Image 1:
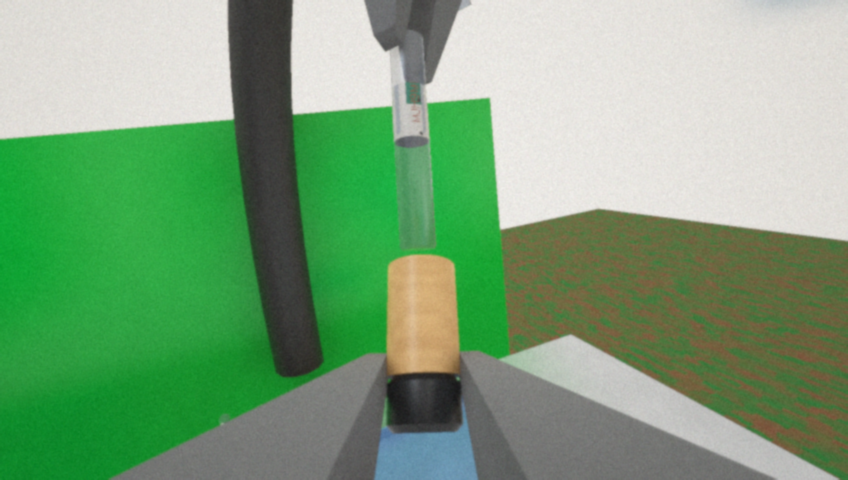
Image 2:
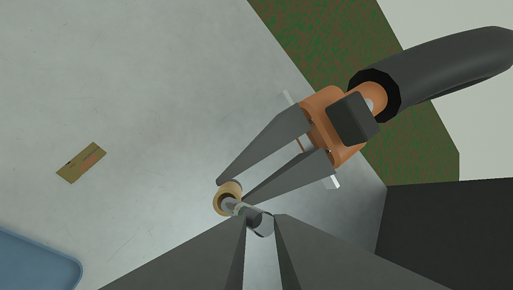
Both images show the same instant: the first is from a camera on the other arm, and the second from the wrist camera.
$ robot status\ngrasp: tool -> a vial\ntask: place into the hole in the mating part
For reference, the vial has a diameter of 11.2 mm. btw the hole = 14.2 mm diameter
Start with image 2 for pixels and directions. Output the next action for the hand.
Tilt the vial's tail end 15° left and 13° farther from the camera, pivoting on its tip. Move the vial 1.6 mm left. Then slide it straight in.
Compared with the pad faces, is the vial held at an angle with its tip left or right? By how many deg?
20° left
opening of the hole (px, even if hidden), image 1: [421, 268]
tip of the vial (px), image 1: [418, 249]
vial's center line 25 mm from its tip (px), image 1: [413, 171]
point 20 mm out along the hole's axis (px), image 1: [419, 211]
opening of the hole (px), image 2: [226, 202]
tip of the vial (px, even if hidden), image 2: [228, 204]
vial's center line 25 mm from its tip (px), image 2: [237, 210]
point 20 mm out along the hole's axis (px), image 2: [223, 211]
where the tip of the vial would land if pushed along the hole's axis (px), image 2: [229, 202]
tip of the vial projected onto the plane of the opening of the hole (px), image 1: [418, 266]
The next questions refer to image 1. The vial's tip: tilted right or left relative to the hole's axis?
right
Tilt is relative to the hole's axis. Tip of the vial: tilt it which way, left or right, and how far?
2° to the left
